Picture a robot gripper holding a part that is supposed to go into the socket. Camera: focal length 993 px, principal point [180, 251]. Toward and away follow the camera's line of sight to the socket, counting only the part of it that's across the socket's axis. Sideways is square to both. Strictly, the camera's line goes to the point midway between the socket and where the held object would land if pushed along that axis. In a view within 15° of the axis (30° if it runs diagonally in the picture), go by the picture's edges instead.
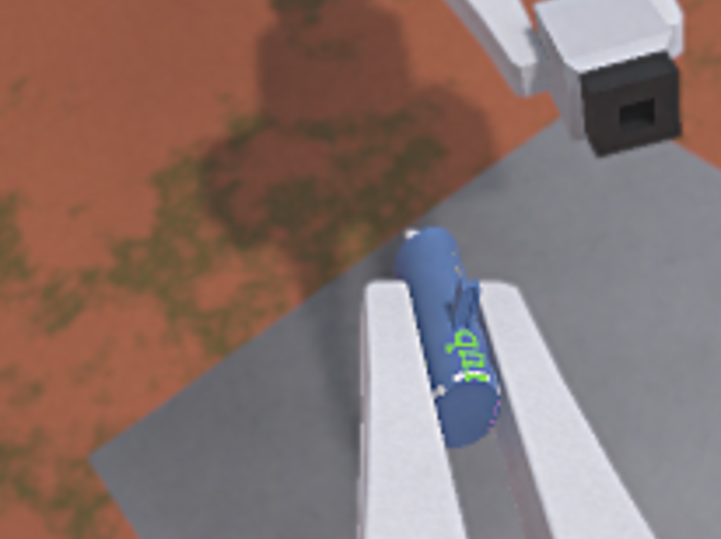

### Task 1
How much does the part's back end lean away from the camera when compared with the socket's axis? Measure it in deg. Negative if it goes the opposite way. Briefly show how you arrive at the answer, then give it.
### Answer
If it were straight, the part would be seen about 42° from end-on
It's seen about 42° from end-on
Its back end leans 42 - 42 = 0°
Final answer: 0
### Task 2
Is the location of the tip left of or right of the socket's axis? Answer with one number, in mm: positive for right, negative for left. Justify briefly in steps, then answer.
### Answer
Tip at [420, 242], socket at [637, 116]
Gap along the axis ≈ 13.9 mm
Pushed straight in, it lands at [404, 180]
Its miss has a component of 239.4 px left
Scale that way ≈ 7.43 px/mm
Offset = 239.4 / 7.43 = 32.2 mm
Final answer: -32.2
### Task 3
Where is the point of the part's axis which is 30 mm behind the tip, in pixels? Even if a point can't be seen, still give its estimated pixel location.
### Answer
[464, 414]
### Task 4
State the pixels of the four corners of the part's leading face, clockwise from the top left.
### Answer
[406, 230], [438, 230], [433, 254], [402, 254]
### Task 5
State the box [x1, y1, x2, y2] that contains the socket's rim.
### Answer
[618, 98, 655, 133]
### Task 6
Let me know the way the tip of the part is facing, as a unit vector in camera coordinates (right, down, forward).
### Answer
[0.01, -0.66, 0.75]
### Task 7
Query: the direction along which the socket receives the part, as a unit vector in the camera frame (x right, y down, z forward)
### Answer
[0.01, -0.66, 0.75]
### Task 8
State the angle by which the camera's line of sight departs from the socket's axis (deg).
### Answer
40 degrees
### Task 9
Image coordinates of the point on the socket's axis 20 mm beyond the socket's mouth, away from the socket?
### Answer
[690, 206]
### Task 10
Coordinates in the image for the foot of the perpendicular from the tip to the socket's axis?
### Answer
[673, 176]
